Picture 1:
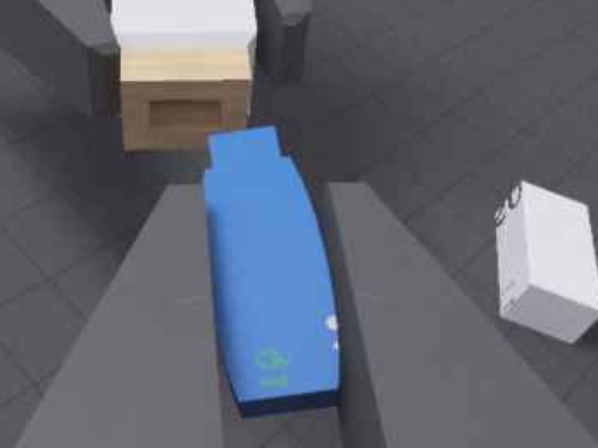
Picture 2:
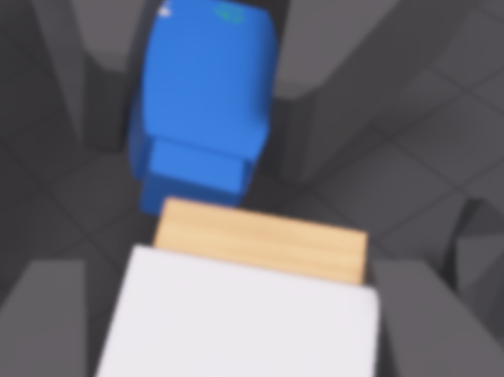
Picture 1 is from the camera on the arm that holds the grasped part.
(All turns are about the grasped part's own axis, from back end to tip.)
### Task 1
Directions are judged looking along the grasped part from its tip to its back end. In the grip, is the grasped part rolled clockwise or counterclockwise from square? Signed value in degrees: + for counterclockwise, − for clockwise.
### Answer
-8
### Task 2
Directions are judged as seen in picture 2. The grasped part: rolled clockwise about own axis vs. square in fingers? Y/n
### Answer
yes
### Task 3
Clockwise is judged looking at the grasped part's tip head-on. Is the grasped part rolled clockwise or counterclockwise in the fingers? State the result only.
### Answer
clockwise
